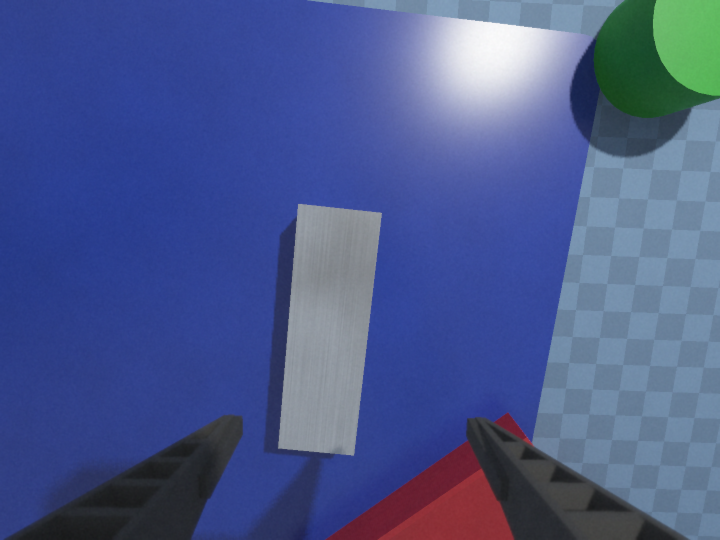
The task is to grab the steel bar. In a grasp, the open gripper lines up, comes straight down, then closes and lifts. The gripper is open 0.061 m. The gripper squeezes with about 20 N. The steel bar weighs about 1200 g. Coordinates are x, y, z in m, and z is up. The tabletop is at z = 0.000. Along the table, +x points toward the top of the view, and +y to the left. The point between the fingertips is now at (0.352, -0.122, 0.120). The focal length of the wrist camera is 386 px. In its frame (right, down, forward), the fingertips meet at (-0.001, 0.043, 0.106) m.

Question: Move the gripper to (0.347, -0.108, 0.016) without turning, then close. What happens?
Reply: It's held firmly, and lifts cleanly.
